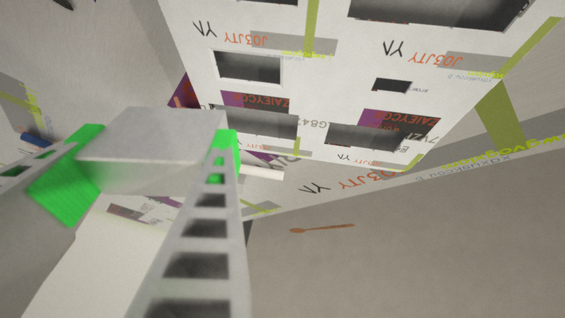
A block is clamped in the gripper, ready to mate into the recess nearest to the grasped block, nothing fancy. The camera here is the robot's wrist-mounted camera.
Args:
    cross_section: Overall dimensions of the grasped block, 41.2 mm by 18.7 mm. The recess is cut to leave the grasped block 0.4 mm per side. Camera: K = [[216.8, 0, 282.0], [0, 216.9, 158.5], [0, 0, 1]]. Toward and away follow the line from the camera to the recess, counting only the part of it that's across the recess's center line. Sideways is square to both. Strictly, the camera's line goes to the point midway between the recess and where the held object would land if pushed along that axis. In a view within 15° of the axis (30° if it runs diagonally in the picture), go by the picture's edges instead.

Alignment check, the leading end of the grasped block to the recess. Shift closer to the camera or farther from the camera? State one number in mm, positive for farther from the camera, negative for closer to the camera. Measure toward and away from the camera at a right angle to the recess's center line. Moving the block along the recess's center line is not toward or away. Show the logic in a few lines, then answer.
Leading end at [183, 125], recess at [247, 69]
Gap along the axis ≈ 58.6 mm
Pushed straight in, it lands at [223, 53]
Its miss has a component of 1.1 px closer to the camera
Scale that way ≈ 1.32 px/mm
Offset = 1.1 / 1.32 = 0.8 mm
=> 0.8
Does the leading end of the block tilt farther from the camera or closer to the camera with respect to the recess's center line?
farther
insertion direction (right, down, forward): [0.17, -0.83, 0.54]
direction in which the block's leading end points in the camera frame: [0.02, -0.68, 0.74]
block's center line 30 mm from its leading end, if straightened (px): [151, 183]
